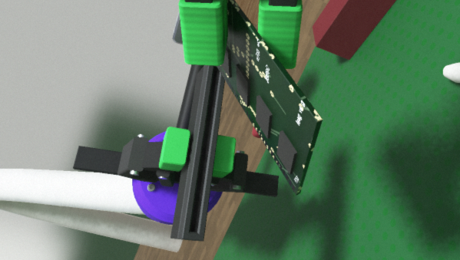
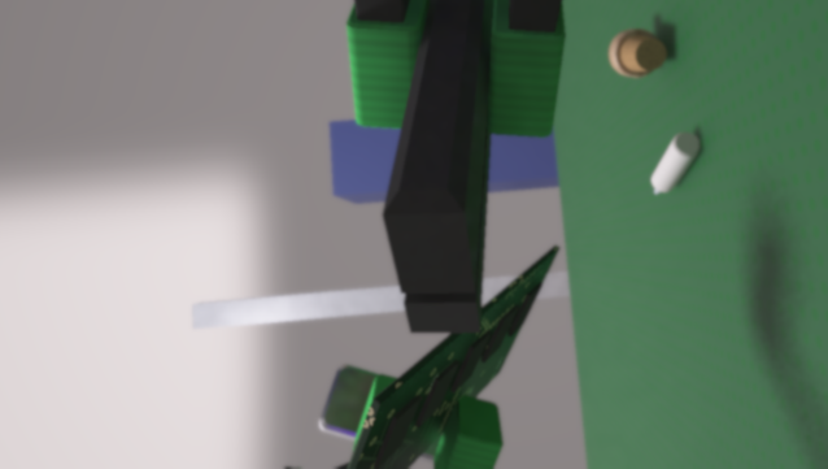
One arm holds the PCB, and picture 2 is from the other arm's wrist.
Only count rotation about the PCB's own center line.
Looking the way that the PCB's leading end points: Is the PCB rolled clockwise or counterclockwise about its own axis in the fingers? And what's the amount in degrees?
counterclockwise, 31 degrees
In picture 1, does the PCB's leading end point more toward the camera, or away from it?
away
